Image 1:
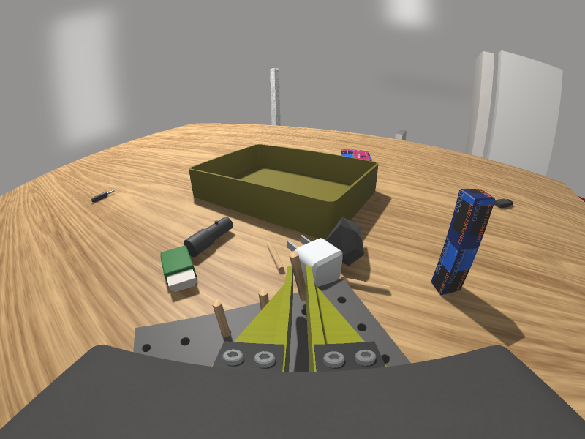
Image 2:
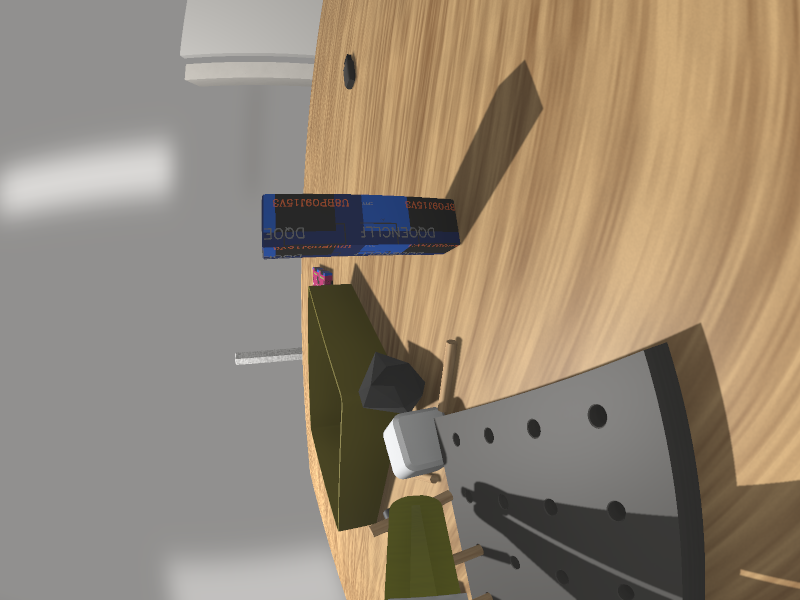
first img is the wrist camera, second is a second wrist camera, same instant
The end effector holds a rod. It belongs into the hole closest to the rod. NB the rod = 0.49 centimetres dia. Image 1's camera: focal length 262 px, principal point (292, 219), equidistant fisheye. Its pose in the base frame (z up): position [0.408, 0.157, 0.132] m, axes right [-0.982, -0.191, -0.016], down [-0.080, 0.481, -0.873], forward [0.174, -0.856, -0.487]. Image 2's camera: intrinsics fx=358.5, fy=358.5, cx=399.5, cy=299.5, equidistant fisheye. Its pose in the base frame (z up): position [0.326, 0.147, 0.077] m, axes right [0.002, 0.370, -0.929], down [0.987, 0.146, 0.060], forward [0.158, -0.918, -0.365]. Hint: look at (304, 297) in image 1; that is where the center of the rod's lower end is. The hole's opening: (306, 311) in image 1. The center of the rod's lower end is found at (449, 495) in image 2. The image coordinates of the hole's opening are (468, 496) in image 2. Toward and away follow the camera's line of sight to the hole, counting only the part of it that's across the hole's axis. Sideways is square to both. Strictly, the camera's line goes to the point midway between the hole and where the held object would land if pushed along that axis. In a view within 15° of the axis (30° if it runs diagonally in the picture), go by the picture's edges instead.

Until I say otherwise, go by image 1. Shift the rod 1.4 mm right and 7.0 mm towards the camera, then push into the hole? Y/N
No. Swing the rod's tail end 9.4 degrees right and 4.2 degrees away from the camera, pivoting on its tip. Then make that move, and slide it straight in.
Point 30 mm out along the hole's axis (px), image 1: (307, 273)
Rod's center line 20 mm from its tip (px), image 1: (298, 274)
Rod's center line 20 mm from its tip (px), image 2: (406, 516)
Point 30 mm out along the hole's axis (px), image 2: (397, 517)
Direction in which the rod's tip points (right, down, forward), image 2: [0.88, -0.22, 0.42]
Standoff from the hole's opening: 4.6 mm
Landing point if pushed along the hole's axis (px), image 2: (459, 491)
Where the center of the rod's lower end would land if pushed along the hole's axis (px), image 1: (304, 302)
